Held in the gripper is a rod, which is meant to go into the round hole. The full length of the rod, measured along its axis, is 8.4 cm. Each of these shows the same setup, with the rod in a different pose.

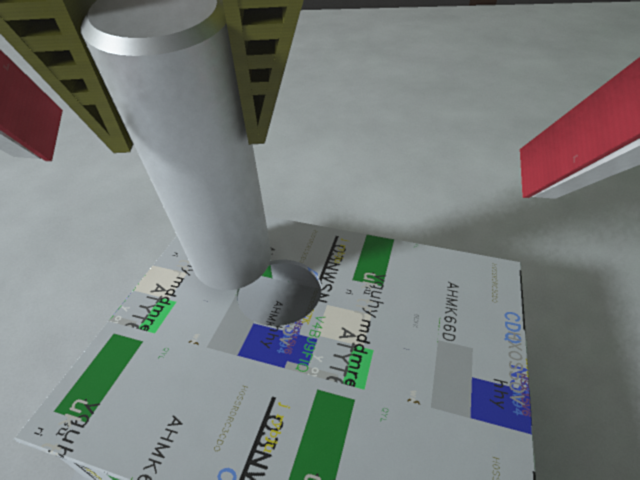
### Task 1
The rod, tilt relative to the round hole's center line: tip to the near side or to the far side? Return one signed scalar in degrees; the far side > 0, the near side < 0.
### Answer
10
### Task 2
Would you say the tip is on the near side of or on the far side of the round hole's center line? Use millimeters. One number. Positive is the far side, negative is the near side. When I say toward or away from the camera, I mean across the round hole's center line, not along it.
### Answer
15.4
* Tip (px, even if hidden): (233, 258)

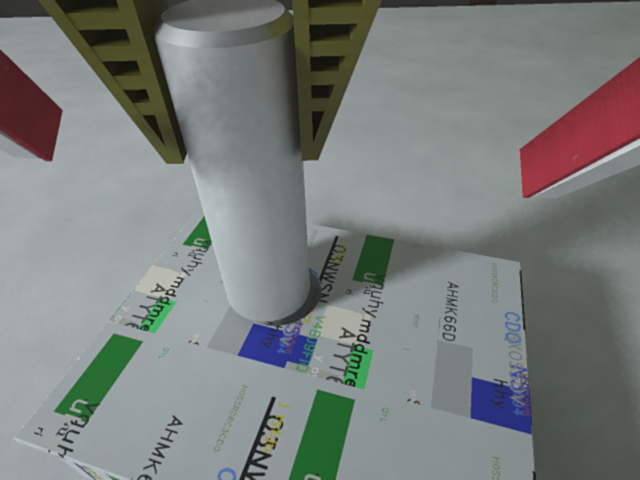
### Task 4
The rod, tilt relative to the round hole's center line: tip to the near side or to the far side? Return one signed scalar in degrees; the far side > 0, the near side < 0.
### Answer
1
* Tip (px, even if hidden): (269, 290)

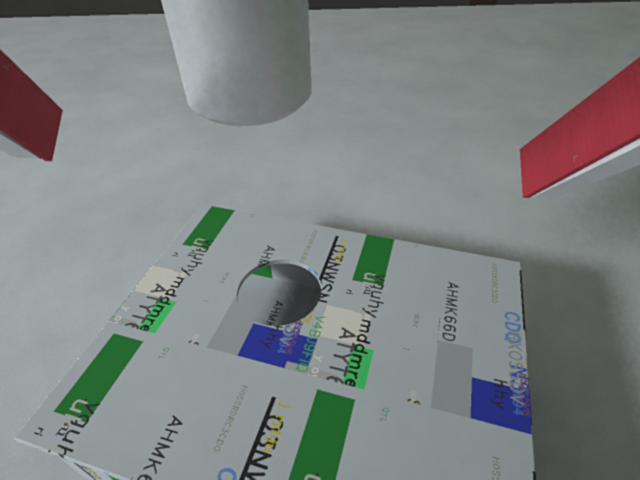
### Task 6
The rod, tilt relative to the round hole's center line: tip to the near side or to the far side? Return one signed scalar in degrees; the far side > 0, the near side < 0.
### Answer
0
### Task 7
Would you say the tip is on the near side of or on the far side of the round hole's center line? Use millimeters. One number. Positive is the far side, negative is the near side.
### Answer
0.0
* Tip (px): (251, 100)

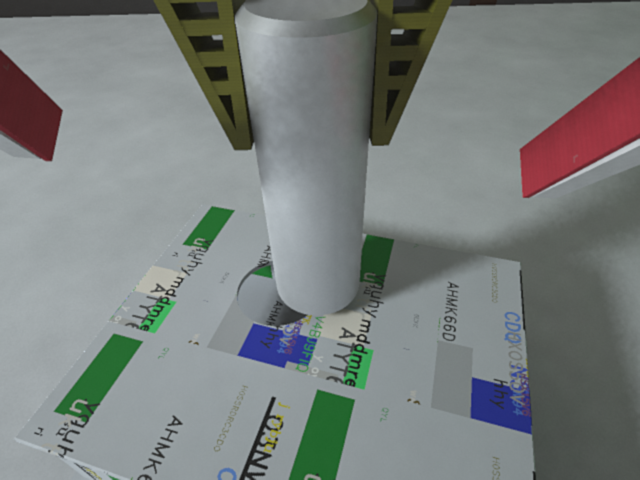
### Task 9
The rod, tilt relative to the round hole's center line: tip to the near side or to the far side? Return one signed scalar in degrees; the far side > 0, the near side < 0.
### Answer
1
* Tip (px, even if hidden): (318, 284)

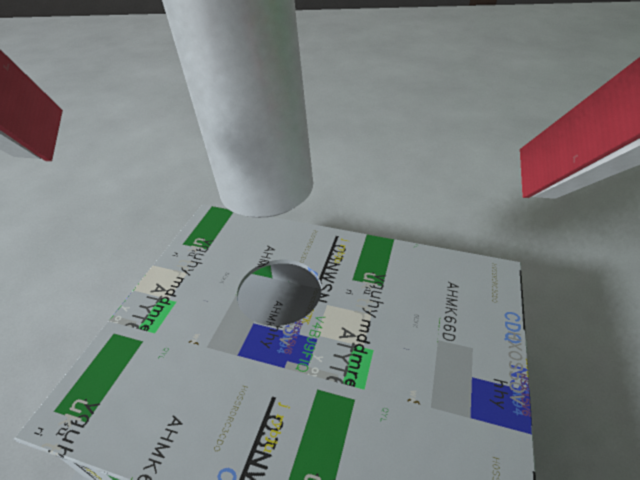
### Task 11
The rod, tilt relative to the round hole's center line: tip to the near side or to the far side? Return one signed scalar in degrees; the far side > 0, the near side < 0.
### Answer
-2
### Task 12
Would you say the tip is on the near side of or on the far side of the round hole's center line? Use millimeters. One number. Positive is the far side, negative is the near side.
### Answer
9.0
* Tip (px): (267, 192)

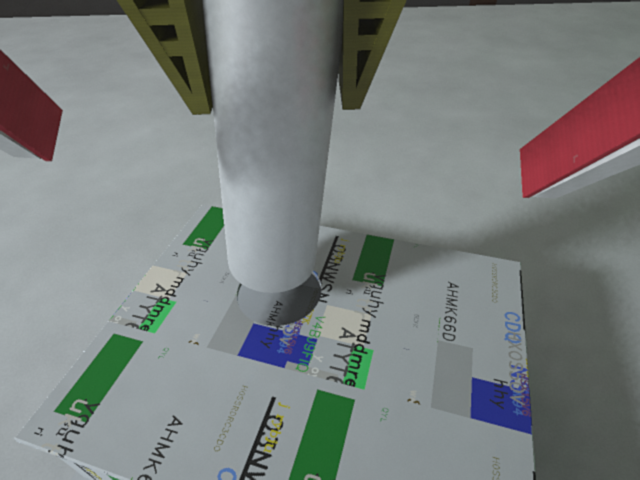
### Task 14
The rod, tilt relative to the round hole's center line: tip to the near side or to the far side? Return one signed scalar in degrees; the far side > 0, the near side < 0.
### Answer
2
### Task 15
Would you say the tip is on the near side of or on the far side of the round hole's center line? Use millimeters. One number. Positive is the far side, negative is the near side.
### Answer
1.7
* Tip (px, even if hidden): (272, 262)

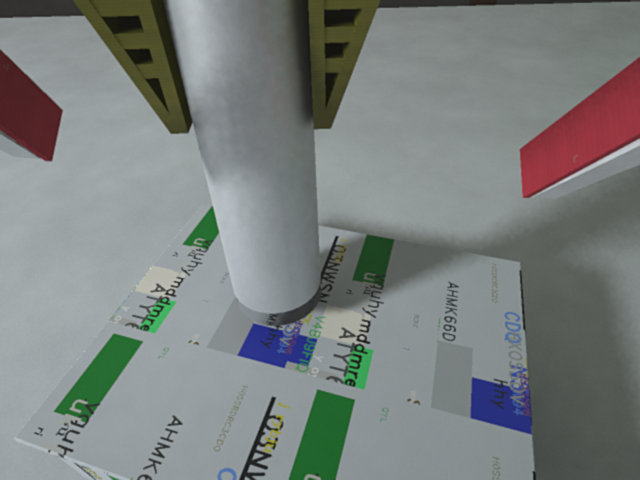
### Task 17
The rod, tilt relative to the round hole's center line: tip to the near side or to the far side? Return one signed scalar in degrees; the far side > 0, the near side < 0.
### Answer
-3
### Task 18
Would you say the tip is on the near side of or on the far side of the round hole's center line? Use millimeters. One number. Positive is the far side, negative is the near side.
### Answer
-4.0
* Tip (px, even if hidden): (277, 283)
